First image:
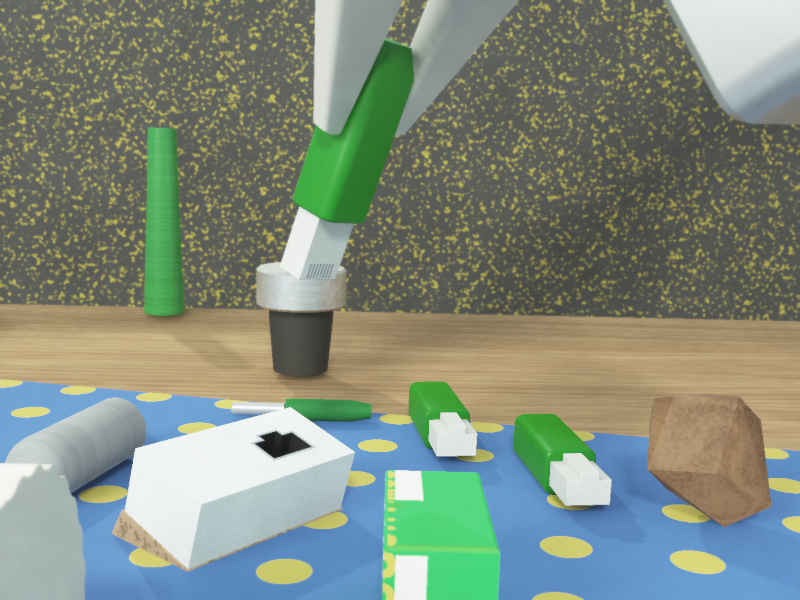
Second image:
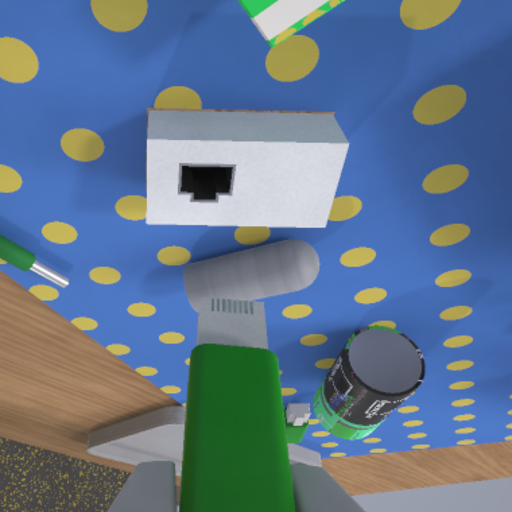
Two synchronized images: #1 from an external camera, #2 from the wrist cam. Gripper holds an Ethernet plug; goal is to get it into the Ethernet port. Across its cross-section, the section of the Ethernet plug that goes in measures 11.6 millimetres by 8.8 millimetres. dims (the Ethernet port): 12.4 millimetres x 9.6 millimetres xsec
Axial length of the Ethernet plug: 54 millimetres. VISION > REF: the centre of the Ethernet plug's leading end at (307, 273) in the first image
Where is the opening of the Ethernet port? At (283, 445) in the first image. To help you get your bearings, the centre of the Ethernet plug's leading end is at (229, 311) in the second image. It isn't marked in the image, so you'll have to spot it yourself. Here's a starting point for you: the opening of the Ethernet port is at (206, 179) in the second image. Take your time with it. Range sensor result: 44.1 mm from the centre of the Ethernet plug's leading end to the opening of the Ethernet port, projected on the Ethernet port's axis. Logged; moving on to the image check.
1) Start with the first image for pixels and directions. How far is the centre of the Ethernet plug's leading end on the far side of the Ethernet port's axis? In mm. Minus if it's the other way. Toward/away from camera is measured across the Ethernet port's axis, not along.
0.2

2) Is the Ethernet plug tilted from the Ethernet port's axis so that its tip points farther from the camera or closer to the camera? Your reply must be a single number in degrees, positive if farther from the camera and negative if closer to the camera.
-2

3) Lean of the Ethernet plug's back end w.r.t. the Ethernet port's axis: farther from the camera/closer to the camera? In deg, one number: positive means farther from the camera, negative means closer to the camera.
2

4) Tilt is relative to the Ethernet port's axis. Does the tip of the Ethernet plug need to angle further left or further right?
Further right

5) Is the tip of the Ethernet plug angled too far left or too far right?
Too far left

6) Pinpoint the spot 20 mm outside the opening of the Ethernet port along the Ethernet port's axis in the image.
(300, 372)

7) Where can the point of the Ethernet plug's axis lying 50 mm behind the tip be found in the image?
(379, 58)

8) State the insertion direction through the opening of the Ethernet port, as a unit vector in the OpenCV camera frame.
[-0.24, 0.91, 0.34]

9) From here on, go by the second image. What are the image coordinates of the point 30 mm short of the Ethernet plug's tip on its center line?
(232, 448)

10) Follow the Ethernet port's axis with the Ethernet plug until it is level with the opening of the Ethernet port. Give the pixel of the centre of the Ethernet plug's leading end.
(213, 189)

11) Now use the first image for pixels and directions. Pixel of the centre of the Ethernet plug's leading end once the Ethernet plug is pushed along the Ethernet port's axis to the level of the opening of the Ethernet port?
(269, 441)

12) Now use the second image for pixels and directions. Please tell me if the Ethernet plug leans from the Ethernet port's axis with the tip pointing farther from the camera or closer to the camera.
farther

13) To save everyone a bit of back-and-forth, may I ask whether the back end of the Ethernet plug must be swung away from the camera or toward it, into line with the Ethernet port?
Away
